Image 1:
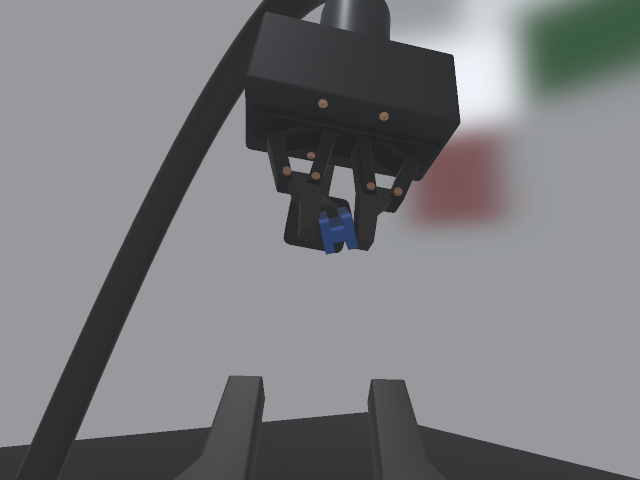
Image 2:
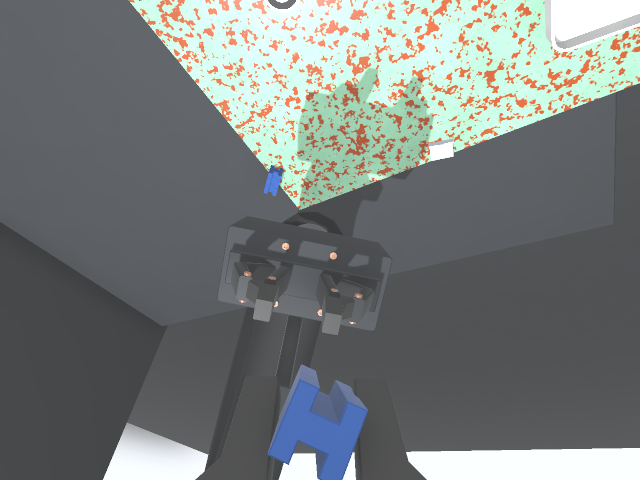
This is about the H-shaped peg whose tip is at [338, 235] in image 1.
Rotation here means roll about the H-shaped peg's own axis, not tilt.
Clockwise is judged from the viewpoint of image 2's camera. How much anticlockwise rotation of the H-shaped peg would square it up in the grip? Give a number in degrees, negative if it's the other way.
22.2
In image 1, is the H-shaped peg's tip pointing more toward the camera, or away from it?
toward
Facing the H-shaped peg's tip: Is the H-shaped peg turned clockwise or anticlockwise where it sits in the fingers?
anticlockwise
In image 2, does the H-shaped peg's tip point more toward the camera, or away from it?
away
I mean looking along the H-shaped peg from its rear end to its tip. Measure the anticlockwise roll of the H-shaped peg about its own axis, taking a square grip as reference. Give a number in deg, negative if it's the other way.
-22.2
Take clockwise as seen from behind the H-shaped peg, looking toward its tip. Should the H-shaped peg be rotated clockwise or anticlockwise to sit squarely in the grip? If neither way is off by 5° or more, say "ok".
anticlockwise
